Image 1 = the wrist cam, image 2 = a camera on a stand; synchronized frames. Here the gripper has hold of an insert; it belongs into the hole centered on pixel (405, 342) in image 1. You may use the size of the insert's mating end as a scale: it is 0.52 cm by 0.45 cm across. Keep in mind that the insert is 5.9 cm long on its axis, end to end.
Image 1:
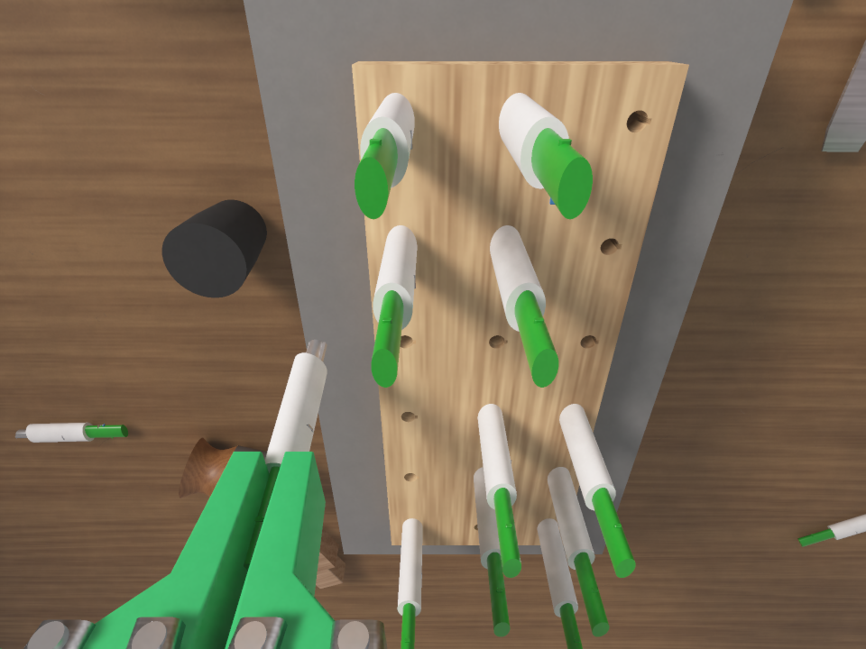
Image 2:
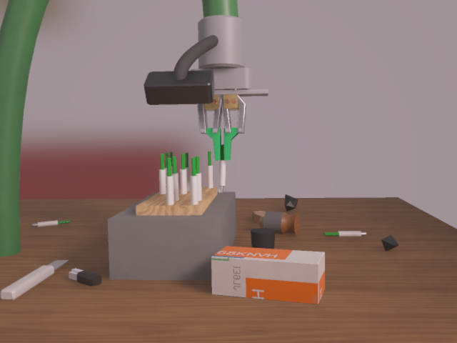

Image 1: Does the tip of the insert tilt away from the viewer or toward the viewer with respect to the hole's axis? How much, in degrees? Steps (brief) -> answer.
Tip at (316, 344)
30 mm back along its center line: (292, 439)
If it were straight, that would be at (289, 420)
The difference has a component of 21.2 px away from the viewer
At about 2.99 px/mm, that's 21.2 / 2.99 = 7.1 mm
Its tail end leans asin(7.1 / 30) = 14° that way, so its tip points toward the viewer
So: Toward, 14°
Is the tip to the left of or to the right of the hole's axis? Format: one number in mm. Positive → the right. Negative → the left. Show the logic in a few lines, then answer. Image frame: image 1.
Tip at (316, 344), hole at (405, 342)
Gap along the axis ≈ 4.8 mm
Pushed straight in, it lands at (320, 335)
Its miss has a component of 84.6 px to the left
Scale that way ≈ 3.45 px/mm
Offset = 84.6 / 3.45 = 24.5 mm
So: -24.5
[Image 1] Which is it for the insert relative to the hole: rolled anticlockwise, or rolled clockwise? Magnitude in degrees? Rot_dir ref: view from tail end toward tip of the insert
Anticlockwise, 13°
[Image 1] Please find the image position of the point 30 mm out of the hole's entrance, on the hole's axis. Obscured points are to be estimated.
(399, 413)
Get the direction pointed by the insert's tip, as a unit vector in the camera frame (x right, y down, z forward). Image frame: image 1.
[0.02, -0.73, 0.69]
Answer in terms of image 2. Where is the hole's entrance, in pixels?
(201, 196)
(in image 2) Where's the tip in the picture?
(221, 192)
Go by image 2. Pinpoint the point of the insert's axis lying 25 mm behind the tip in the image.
(222, 172)
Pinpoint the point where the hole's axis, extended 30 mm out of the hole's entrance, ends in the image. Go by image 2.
(201, 172)
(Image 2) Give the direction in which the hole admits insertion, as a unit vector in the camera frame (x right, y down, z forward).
[0.02, 1.00, 0.08]
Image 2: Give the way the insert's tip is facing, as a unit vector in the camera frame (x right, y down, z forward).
[-0.02, 0.99, -0.16]
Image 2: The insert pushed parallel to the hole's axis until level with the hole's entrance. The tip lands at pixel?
(221, 196)
